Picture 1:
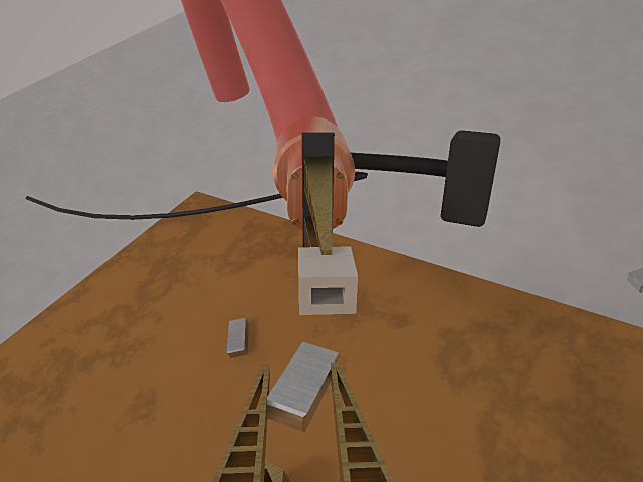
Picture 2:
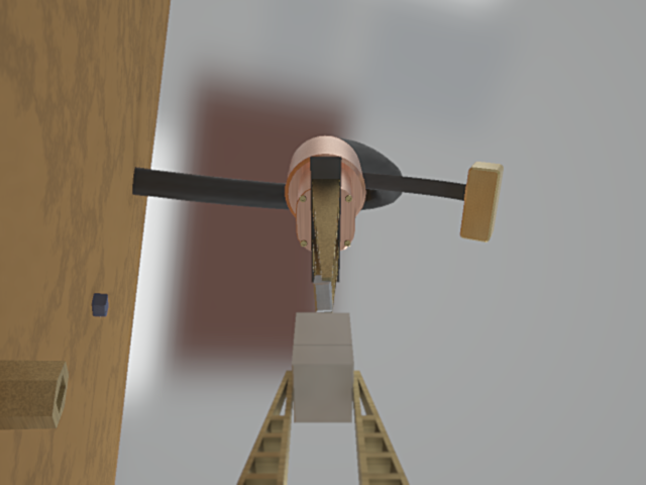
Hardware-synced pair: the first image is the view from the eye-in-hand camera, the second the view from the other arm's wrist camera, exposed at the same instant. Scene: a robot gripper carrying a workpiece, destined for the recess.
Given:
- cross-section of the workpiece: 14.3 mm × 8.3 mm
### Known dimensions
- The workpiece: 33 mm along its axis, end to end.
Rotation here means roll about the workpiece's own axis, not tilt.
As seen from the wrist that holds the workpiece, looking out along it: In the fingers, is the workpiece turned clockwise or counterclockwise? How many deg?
clockwise, 4°

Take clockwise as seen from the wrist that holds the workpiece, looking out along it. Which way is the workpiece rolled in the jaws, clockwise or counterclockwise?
clockwise
